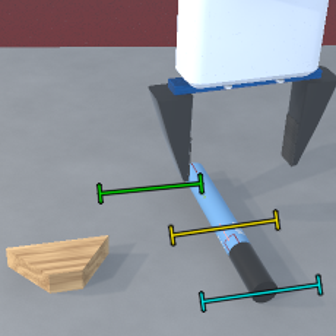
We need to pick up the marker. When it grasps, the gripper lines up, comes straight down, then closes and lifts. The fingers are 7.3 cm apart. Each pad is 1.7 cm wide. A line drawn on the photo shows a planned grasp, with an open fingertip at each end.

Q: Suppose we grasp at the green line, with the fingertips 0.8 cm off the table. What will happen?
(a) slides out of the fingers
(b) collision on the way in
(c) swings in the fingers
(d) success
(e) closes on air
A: b
